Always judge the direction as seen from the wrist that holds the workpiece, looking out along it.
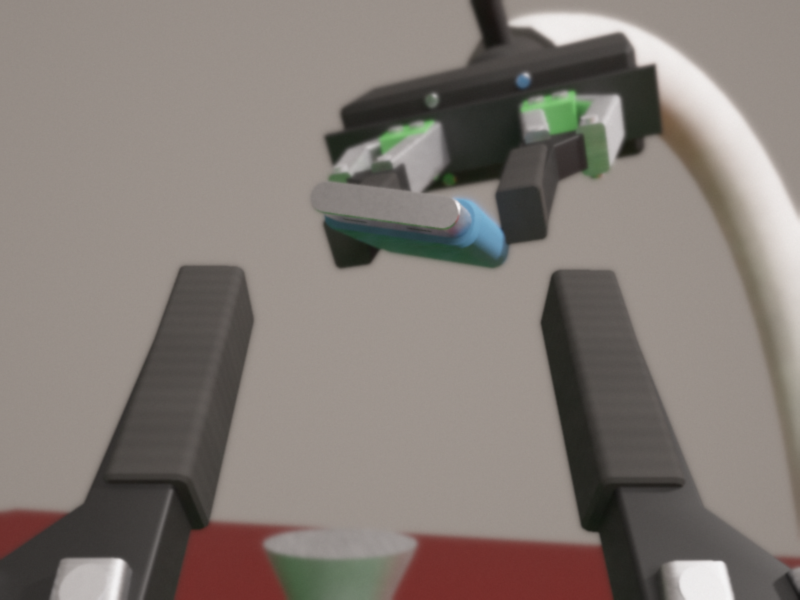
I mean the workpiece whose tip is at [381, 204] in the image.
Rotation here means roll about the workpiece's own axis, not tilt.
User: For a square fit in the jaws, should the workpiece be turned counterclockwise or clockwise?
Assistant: Clockwise

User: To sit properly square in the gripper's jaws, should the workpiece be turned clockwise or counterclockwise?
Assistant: Clockwise
